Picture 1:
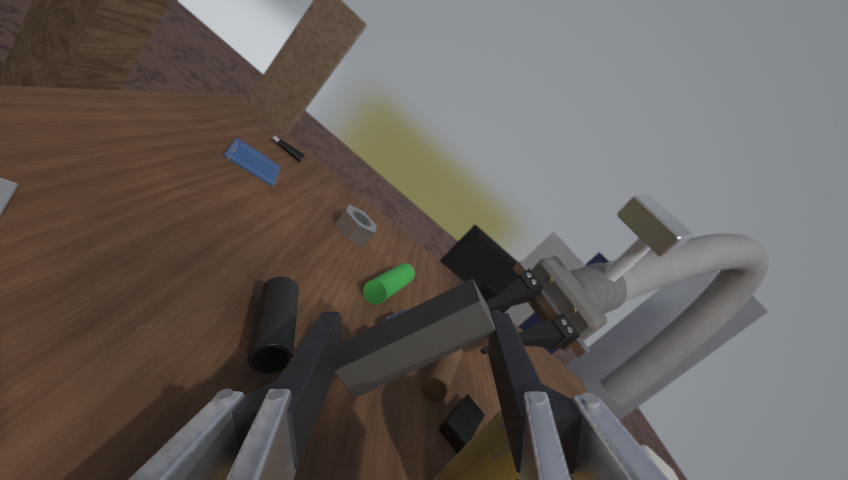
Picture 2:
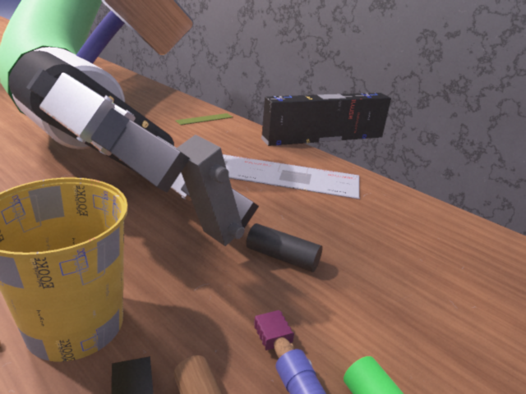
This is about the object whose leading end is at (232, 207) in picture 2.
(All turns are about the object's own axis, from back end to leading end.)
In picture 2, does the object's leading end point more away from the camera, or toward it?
Toward

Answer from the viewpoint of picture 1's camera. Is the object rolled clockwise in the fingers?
No

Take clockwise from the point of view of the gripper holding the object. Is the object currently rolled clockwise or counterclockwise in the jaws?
Counterclockwise

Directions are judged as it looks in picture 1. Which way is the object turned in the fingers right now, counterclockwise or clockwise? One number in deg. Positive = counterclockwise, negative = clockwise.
28
